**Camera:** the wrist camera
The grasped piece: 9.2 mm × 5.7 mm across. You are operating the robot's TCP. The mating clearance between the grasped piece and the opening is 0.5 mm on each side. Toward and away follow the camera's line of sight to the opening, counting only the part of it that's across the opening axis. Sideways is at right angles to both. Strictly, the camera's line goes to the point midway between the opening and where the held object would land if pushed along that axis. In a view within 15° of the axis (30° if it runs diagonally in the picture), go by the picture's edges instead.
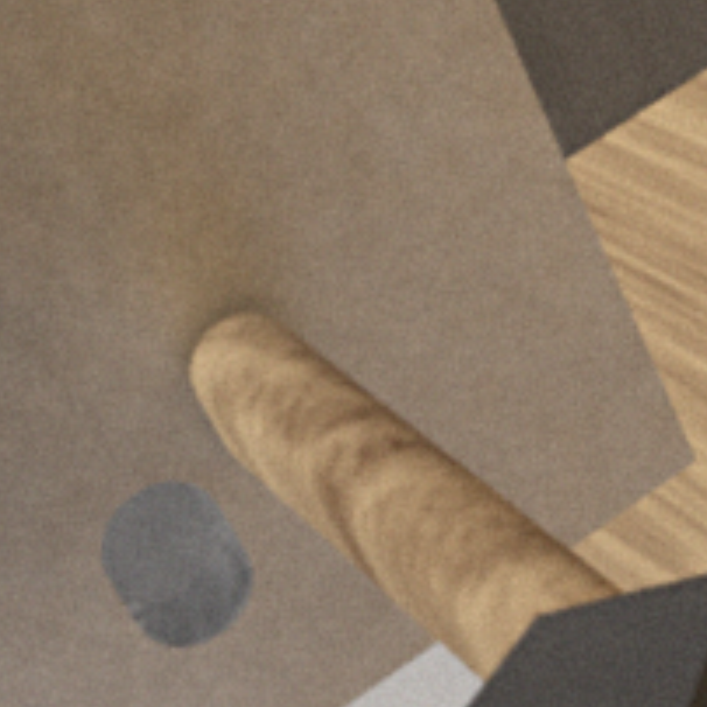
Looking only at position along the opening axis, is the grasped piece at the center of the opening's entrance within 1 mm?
Yes
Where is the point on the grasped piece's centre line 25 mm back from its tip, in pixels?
(479, 576)
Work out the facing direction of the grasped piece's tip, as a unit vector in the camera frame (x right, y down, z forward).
[-0.56, -0.35, 0.75]
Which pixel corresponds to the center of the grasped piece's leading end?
(253, 386)
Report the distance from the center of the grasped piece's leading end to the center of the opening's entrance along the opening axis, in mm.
0 mm
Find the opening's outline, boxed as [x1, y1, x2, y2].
[101, 482, 252, 646]
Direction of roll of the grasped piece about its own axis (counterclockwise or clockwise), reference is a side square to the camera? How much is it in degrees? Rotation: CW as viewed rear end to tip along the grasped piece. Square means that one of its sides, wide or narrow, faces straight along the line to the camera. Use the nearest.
Clockwise, 18°
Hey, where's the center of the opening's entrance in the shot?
(178, 565)
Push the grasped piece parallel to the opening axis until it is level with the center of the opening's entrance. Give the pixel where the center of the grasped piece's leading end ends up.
(252, 385)
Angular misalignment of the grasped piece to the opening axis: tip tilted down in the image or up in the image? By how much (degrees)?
Down, 1°
